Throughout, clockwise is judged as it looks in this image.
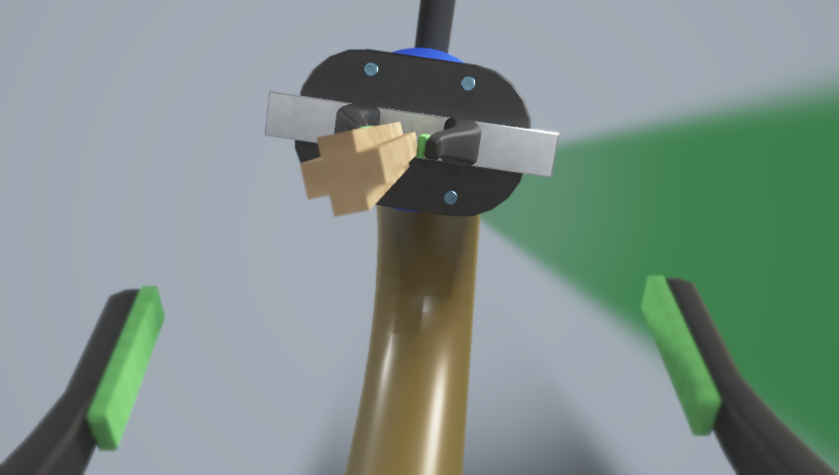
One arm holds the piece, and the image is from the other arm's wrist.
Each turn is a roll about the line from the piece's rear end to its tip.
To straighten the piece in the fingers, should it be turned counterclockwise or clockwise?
Clockwise
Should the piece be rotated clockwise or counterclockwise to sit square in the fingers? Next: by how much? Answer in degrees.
Clockwise, 19.6°
